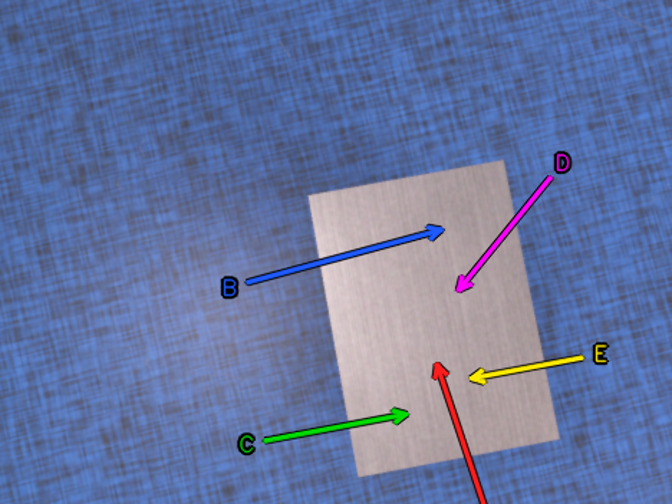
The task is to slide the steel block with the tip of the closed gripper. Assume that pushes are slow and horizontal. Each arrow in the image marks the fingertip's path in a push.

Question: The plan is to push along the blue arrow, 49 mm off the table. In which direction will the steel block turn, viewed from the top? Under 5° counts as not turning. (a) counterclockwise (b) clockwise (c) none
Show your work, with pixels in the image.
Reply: The push goes from (247, 282) to (440, 229).
In the image, it goes mostly right.
The center of mass is at (428, 325). Projected to the push's height, it's at (430, 321).
The push's line passes above the center of mass.
Pushing right, above the center of mass, turns it clockwise.
Answer: b
